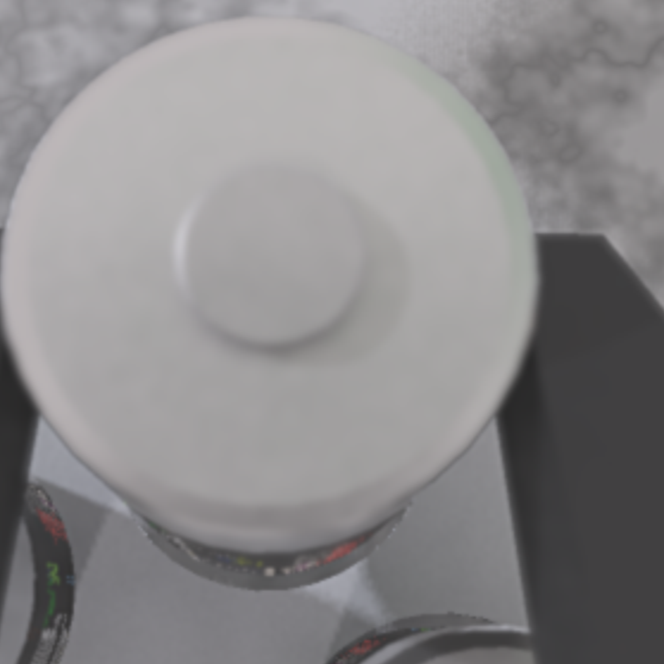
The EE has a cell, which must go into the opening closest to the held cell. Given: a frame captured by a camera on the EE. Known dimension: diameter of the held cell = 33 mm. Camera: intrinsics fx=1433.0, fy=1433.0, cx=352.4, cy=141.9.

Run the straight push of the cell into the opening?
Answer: Yes. It's lined up and straight, so push it straight in.
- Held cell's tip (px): (269, 406)
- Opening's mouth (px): (269, 420)
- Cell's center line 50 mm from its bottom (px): (271, 298)
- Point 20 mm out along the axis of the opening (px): (270, 392)
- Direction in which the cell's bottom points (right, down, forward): [-0.06, 0.32, 0.94]
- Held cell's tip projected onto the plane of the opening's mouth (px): (269, 423)
